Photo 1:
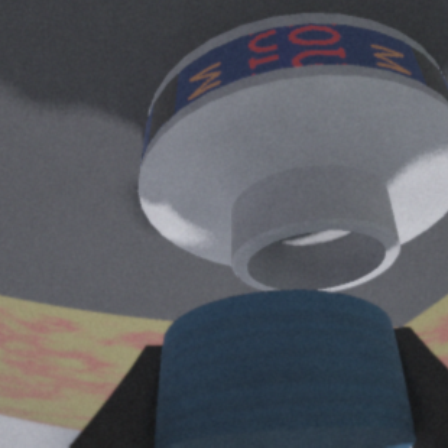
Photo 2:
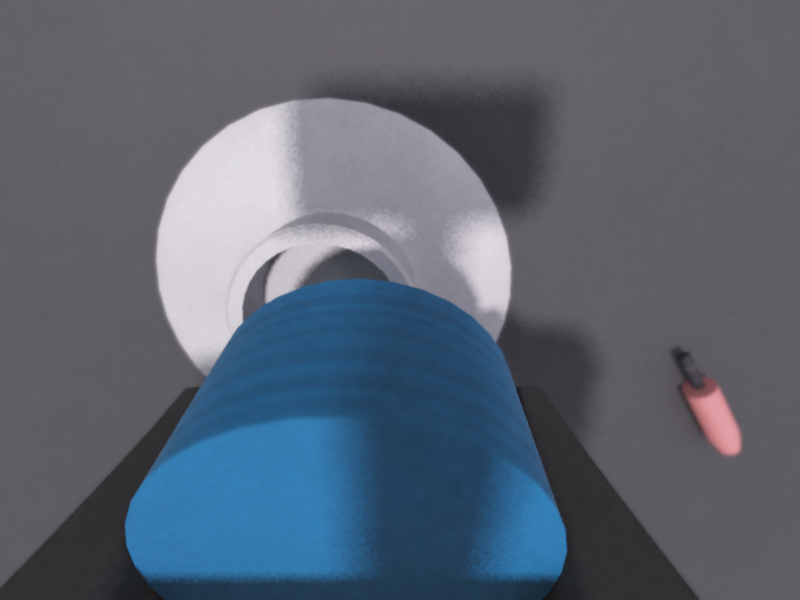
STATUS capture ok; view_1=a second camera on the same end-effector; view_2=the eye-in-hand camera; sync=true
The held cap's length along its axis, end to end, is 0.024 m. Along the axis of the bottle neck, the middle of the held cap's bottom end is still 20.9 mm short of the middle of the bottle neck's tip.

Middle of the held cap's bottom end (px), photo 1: [278, 347]
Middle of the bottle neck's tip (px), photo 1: [317, 264]
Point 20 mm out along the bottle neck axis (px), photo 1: [325, 346]
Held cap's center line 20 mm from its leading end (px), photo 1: [284, 440]
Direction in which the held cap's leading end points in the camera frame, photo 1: [-0.02, -0.58, 0.81]
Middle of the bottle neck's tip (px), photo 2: [323, 321]
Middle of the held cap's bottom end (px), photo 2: [365, 406]
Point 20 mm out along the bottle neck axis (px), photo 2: [301, 373]
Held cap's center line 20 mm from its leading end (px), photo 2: [353, 531]
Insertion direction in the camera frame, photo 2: [-0.01, -0.35, 0.94]
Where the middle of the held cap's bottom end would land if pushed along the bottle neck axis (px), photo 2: [373, 346]
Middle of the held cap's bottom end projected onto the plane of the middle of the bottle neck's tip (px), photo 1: [273, 257]

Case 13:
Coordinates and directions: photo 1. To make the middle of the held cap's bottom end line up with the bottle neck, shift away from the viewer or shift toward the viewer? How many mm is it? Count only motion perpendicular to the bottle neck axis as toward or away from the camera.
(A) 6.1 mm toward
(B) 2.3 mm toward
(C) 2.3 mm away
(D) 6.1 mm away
D

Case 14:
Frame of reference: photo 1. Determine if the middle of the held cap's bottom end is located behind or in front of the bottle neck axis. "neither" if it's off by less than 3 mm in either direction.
In front

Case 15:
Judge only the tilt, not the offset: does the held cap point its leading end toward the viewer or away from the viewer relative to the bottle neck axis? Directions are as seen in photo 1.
Away

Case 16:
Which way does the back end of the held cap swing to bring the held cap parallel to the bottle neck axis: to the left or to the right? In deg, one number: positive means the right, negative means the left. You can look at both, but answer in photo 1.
-1

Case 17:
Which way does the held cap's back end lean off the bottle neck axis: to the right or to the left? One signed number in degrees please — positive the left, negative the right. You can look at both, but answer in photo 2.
-2

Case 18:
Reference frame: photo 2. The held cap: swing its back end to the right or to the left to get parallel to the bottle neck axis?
Left
